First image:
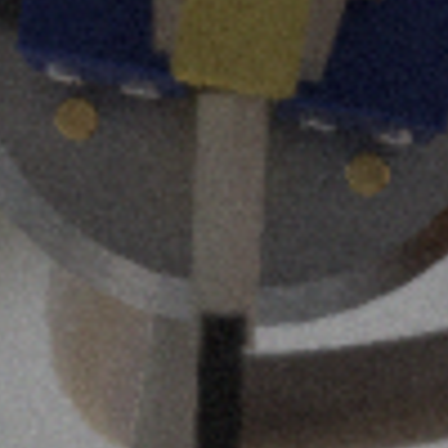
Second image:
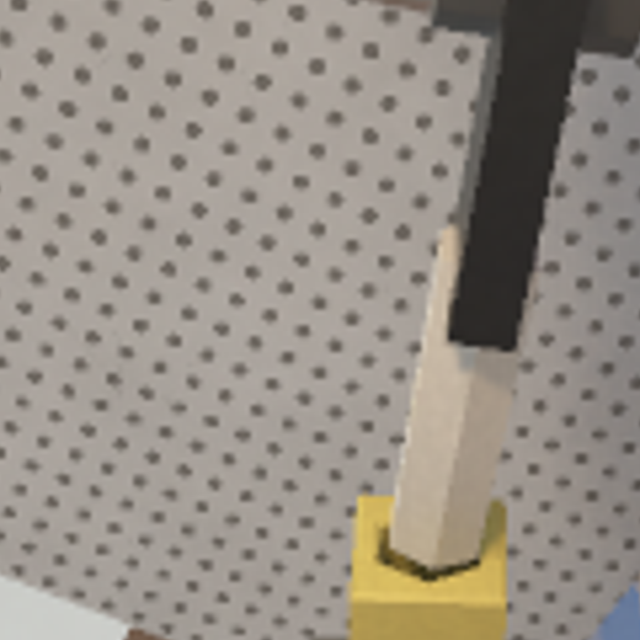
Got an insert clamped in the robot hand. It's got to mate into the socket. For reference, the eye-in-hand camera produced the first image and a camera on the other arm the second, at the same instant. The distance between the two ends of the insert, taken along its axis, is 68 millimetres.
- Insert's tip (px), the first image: x=233, y=95
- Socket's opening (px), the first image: x=232, y=89
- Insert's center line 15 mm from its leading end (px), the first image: x=224, y=292
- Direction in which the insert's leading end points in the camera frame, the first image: [0.05, -0.97, -0.25]
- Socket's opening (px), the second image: x=430, y=543
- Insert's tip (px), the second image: x=433, y=539
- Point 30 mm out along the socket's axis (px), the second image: x=445, y=50
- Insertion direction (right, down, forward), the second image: [-0.02, 0.74, 0.68]
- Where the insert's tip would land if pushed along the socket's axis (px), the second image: x=433, y=545
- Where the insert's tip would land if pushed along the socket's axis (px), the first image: x=234, y=89
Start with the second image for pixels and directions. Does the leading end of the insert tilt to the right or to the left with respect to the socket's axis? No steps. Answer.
Left
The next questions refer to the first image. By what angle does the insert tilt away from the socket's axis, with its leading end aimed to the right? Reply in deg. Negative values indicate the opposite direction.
-7
